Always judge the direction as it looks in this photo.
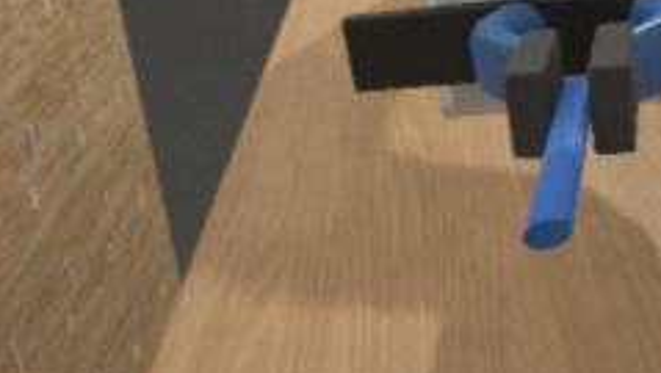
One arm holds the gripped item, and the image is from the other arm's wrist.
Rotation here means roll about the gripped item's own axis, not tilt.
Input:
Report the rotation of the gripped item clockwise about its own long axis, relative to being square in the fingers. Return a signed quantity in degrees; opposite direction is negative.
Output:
-19.3
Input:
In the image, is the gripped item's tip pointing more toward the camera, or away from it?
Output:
Toward
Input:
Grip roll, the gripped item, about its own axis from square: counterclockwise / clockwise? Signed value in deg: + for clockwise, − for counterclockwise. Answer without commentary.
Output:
-19.3
